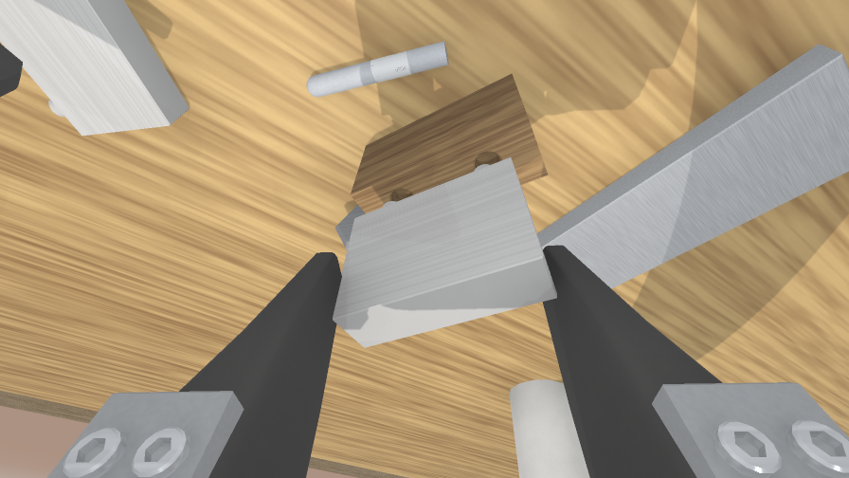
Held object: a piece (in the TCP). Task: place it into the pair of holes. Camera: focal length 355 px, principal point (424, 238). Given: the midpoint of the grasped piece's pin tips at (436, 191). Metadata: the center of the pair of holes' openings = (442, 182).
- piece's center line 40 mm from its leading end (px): (439, 279)
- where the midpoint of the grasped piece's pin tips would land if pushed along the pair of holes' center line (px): (437, 179)
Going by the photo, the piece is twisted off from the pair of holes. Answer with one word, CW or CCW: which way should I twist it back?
CCW
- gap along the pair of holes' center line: 7.5 mm
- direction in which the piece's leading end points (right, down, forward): [0.01, -0.68, 0.73]
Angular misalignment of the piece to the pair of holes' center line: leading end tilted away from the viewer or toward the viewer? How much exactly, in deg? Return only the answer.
away, 1.1°
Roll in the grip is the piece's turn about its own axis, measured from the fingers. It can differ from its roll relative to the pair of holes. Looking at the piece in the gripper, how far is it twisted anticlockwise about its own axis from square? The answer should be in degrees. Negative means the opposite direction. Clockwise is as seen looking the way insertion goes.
+22.8
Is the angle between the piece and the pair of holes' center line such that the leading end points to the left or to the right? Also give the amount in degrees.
left, 2.1°
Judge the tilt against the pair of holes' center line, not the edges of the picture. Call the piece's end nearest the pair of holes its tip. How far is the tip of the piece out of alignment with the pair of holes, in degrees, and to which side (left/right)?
2.1 degrees, left
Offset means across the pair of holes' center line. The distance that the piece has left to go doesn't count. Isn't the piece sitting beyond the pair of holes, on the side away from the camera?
No
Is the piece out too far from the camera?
No
